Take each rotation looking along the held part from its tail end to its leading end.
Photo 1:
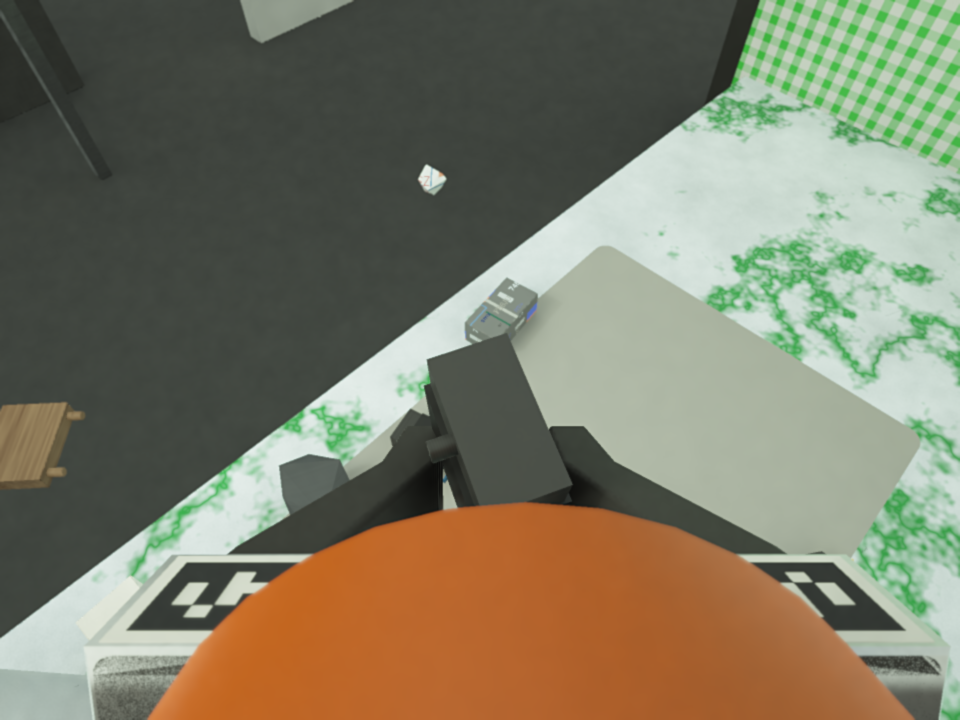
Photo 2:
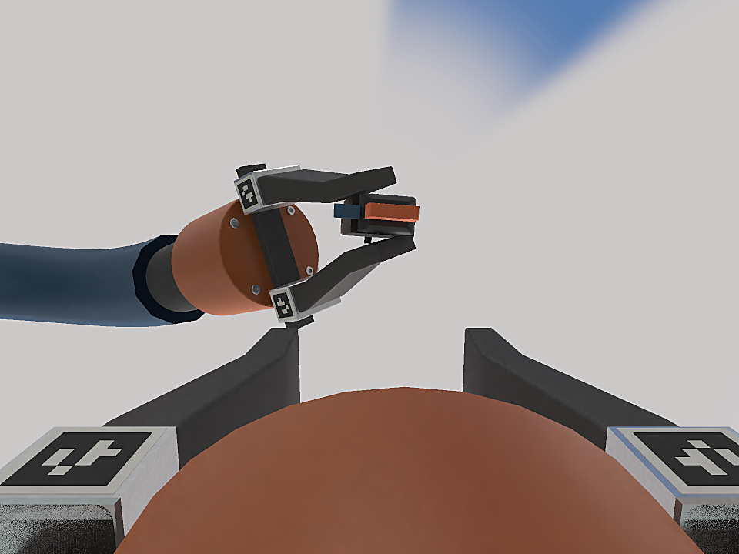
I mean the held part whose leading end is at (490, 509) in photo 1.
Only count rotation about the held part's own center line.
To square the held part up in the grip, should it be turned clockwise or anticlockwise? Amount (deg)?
20° clockwise
